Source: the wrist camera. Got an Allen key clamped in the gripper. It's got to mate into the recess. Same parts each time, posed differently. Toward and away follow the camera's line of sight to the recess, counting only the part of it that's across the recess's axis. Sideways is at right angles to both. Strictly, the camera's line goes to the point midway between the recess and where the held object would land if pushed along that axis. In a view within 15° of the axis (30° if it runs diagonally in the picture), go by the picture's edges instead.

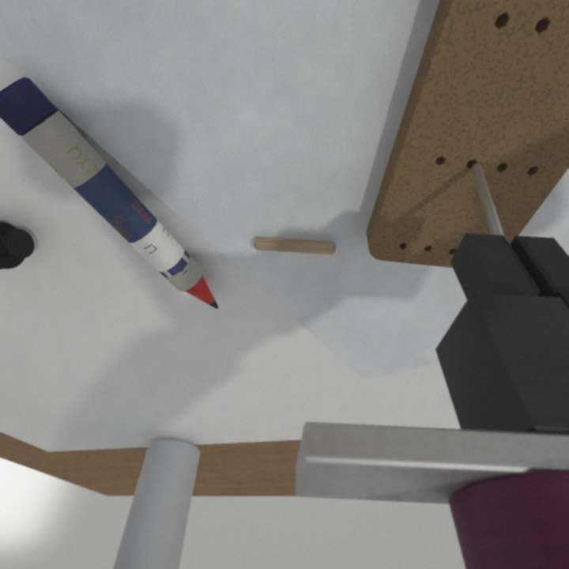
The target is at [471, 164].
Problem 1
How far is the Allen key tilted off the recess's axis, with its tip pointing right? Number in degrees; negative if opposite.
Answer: 8

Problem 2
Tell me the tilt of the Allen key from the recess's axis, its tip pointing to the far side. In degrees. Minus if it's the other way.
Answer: -3

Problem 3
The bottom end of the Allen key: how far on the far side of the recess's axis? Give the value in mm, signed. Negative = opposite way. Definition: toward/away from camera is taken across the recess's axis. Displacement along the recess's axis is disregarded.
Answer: 0.9

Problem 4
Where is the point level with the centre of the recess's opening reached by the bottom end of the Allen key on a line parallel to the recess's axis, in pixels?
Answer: [474, 164]

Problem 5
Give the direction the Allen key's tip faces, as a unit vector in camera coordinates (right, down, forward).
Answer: [0.13, -0.81, 0.57]

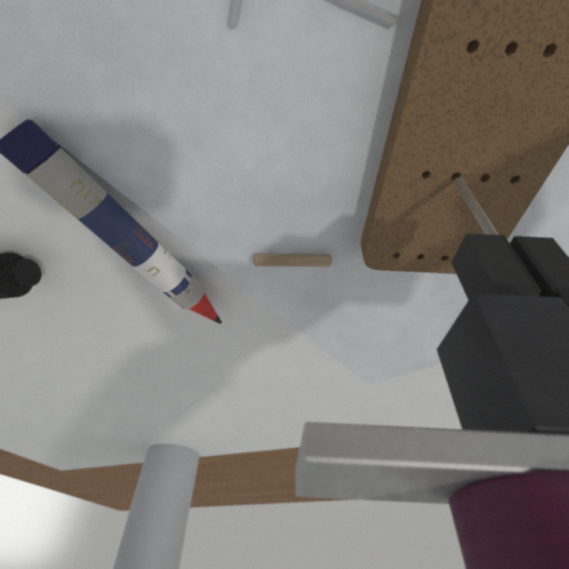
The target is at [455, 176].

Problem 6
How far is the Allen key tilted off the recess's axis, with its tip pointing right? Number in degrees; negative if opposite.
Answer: 0

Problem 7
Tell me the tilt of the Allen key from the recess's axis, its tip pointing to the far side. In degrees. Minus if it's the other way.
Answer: 0

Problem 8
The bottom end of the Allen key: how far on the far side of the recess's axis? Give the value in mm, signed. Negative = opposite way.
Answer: 0.0

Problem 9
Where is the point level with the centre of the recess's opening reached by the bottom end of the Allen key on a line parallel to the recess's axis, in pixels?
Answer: [455, 176]

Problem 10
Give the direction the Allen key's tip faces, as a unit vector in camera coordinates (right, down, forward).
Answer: [0.04, -0.72, 0.69]

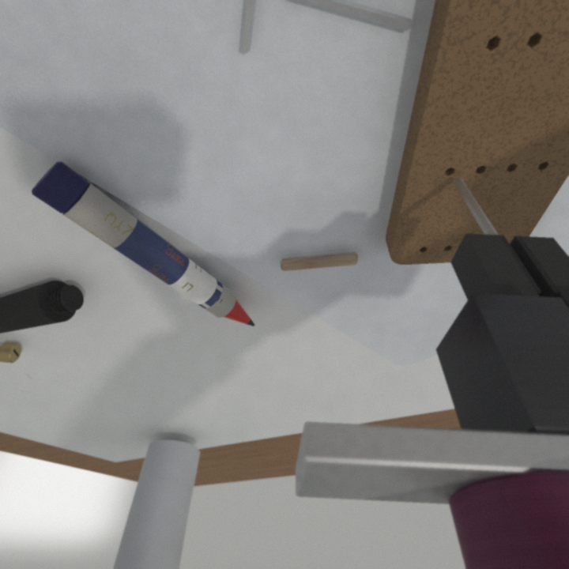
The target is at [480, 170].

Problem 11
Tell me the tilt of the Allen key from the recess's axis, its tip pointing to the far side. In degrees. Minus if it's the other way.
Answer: 4

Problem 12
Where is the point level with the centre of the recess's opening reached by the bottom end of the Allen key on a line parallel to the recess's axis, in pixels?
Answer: [455, 176]

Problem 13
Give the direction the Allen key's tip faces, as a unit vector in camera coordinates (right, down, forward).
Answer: [0.04, -0.72, 0.69]

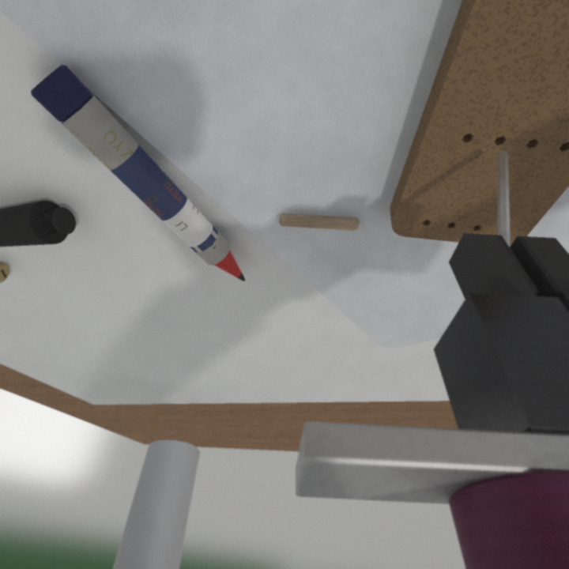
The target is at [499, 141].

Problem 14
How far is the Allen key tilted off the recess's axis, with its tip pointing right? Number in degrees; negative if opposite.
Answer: 14

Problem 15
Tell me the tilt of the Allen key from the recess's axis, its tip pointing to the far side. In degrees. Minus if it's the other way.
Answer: -3

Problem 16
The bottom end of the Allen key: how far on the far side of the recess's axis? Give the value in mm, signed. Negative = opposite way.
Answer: -0.9

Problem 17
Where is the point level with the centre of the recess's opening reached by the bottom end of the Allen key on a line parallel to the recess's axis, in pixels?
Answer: [496, 141]

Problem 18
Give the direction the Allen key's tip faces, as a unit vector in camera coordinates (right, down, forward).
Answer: [0.26, -0.87, 0.42]

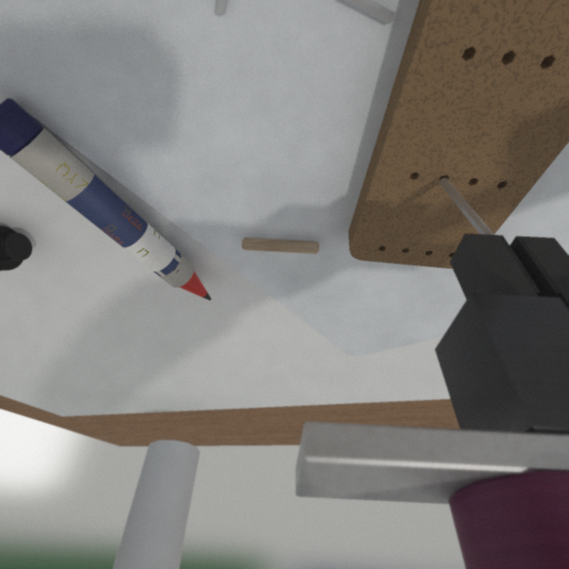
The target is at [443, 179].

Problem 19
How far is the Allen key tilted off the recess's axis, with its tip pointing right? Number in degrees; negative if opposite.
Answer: -12

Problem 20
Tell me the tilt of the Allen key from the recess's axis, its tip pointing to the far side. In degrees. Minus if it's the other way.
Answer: 2

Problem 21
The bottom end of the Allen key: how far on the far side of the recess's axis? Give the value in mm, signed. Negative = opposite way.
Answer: -1.1

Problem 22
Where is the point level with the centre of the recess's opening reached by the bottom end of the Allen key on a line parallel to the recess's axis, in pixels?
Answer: [442, 177]

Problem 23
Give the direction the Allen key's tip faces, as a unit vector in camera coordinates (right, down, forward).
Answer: [-0.09, -0.72, 0.69]
